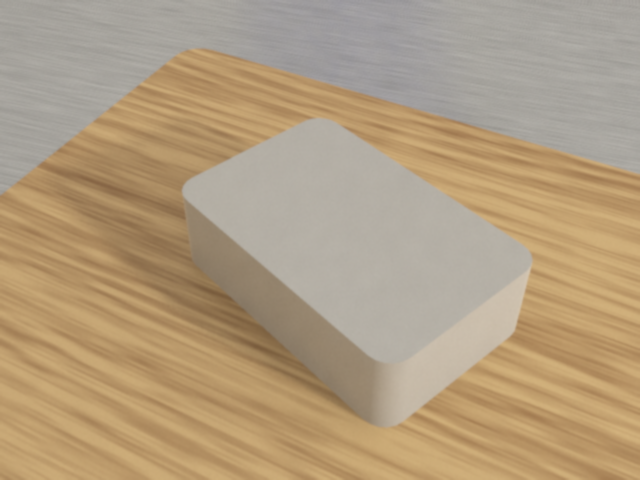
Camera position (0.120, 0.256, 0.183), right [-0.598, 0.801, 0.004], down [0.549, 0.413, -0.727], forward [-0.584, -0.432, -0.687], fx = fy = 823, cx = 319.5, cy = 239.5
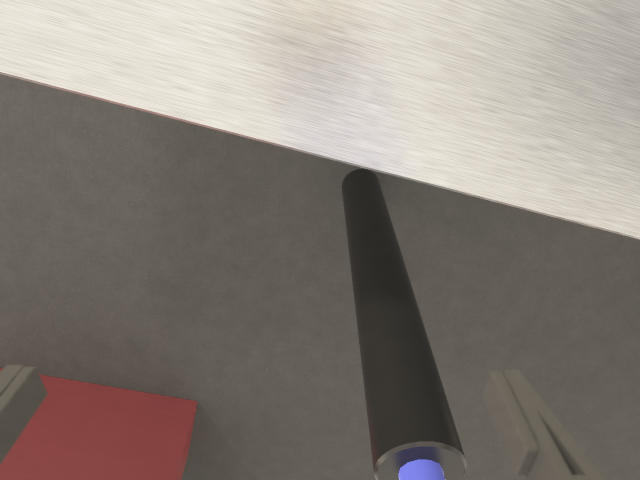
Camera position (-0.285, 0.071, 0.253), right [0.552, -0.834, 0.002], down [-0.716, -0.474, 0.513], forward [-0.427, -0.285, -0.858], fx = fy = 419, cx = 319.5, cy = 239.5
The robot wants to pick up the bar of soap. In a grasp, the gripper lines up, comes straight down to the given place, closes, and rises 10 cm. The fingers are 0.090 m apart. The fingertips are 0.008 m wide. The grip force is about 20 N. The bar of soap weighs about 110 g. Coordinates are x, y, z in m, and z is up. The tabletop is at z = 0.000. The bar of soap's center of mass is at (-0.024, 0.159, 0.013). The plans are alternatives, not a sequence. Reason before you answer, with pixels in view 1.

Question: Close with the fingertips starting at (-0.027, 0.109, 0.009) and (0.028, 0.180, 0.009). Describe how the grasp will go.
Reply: Open fingertips: (226, 193) and (295, 417)
Their height above the table: 0.009 m
Way in: clear.
The fingers overlap it by 0.017 m from their tips.
They meet a corner or a slope.
That's too steep for friction to hold.
Answer: It slips out as the fingers close.

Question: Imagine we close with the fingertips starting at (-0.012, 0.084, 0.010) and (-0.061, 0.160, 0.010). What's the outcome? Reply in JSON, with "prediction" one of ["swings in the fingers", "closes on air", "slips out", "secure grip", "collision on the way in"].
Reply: Open fingertips: (140, 185) and (415, 199)
Their height above the table: 0.010 m
Way in: clear.
The fingers overlap it by 0.017 m from their tips.
They meet a corner or a slope.
That's too steep for friction to hold.
Answer: {"prediction": "slips out"}

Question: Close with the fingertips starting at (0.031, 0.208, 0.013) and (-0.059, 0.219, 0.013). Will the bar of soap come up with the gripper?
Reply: Open fingertips: (385, 478) and (589, 276)
Their height above the table: 0.013 m
Way in: clear.
Between the pads: nothing. They close 0.004 m to the side of it.
Answer: No

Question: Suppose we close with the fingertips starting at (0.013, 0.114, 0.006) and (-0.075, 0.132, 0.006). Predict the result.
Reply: Open fingertips: (153, 278) and (370, 155)
Their height above the table: 0.006 m
Way in: clear.
The fingers overlap it by 0.021 m from their tips.
Width at the pads: 0.058 m
Once gripped, the pads press on it head-on.
Weight: about 110 g
Center of mass: (348, 255), 0.036 m horizontally from the middle of where it's gripped
The pads can hold that.
Answer: It's held firmly, and lifts cleanly.

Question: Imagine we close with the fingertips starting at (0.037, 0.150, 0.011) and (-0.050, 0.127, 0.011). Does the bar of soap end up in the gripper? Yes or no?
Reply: Open fingertips: (183, 376) and (314, 174)
Their height above the table: 0.011 m
Way in: a finger hits the bar of soap at (325, 138).
Answer: No

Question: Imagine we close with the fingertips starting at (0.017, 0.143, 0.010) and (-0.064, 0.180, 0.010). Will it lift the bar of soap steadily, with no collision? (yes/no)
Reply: Open fingertips: (213, 322) and (477, 219)
Their height above the table: 0.010 m
Way in: clear.
The fingers overlap it by 0.017 m from their tips.
Width at the pads: 0.061 m
Once gripped, the pads press on it about 15° from head-on.
Weight: about 110 g
Center of mass: (348, 255), 0.002 m horizontally from the middle of where it's gripped
The pads can hold that.
Answer: yes
